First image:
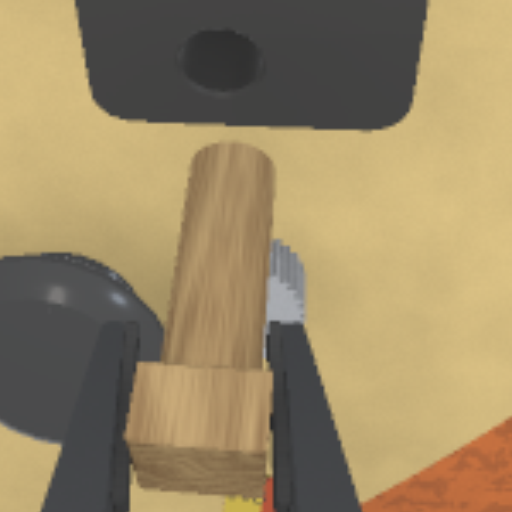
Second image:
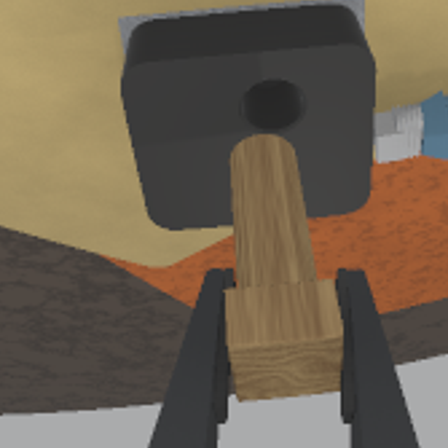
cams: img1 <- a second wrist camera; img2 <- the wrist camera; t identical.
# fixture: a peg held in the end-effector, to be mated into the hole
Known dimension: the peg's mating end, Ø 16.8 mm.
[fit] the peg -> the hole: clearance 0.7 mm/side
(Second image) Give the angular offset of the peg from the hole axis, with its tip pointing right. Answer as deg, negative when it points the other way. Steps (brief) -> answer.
Tip at (263, 160)
50 mm back along its center line: (281, 319)
If it were straight, that would be at (281, 319)
The difference has a component of 0.0 px left
At about 5.04 px/mm, that's 0.0 / 5.04 = 0.0 mm
Its rear end leans asin(0.0 / 50) = 0° that way
Answer: 0
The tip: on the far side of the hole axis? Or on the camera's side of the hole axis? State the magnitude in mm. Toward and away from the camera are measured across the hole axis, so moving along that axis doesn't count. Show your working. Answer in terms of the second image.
The second image: tip at (263, 160), hole at (272, 107)
The first image: tip at (232, 170), hole at (220, 63)
Let g be the gap along the axis, d the offset away from the second image's camera, and s the offset to the right in the second image
s ≈ -4.5 mm
In the second image it looks 12.9 mm out along the axis: 0.58 g + 0.81 d + 0.02 s = 12.9
In the first image it looks 20.5 mm out along the axis: 0.66 g - 0.74 d + 0.13 s = 20.5
Solving: g = 27.7 mm, d = -3.8 mm
Answer: camera's side, 3.8 mm
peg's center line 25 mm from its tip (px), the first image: (221, 275)
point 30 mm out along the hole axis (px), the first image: (206, 167)
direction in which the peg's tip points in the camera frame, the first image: [0.13, -0.66, 0.74]
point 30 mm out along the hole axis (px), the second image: (283, 175)
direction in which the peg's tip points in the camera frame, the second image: [-0.07, -0.53, 0.84]
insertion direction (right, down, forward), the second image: [-0.07, -0.53, 0.84]
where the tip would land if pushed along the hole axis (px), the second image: (255, 98)
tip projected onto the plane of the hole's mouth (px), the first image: (242, 76)
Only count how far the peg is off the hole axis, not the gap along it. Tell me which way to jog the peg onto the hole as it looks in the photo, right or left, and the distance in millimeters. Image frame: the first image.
Left, 5.1 millimeters
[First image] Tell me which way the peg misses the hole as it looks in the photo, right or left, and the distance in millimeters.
Right, 5.1 millimeters
